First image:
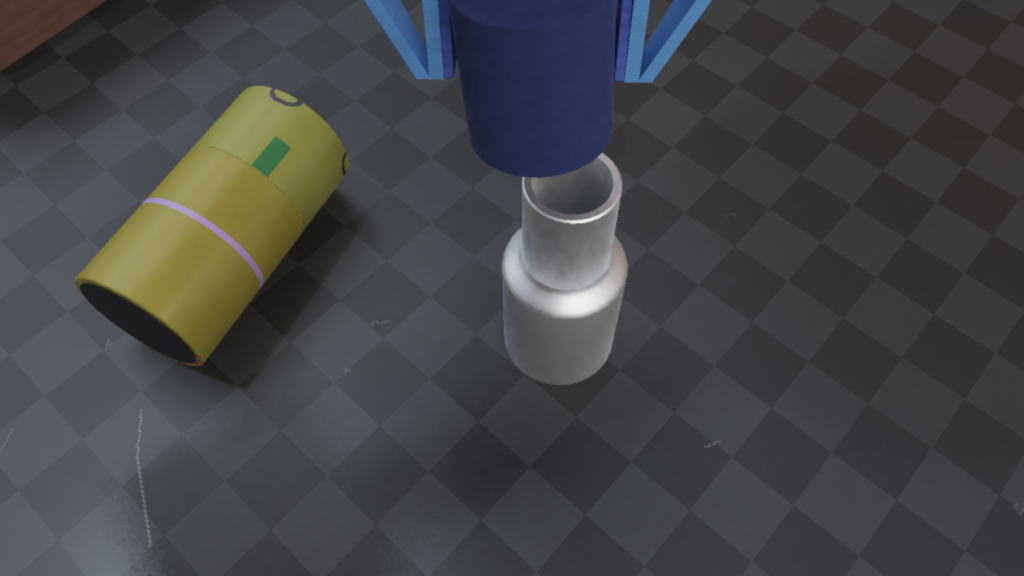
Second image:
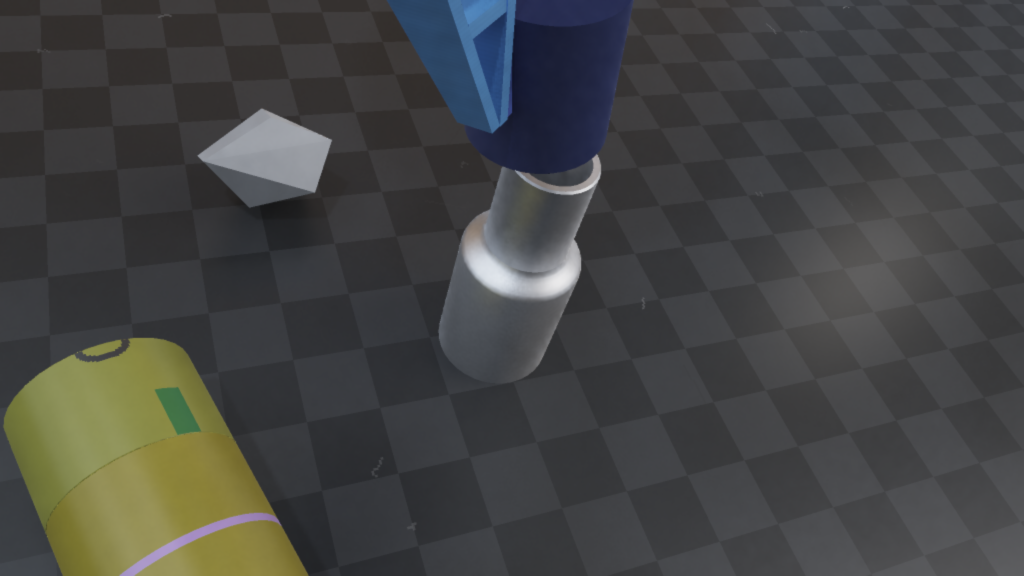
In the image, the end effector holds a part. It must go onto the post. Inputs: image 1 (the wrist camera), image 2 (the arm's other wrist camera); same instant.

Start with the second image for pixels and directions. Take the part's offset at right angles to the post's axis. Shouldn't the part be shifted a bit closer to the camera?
No
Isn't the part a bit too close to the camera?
Yes
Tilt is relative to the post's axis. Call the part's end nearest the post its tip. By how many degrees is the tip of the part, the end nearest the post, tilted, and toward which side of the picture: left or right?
9° to the right
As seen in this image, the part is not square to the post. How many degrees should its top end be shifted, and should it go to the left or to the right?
9 degrees, to the right
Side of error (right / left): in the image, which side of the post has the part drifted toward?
Left
